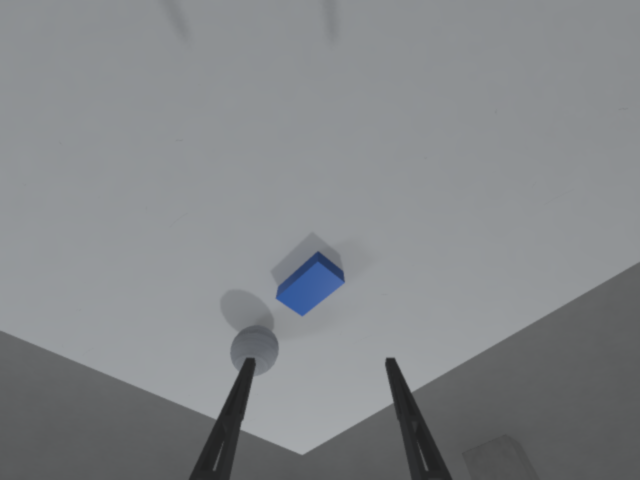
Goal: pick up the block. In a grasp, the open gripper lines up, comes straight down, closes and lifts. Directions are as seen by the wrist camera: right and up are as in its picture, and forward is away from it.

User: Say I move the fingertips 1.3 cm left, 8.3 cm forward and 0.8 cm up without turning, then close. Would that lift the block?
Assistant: No.
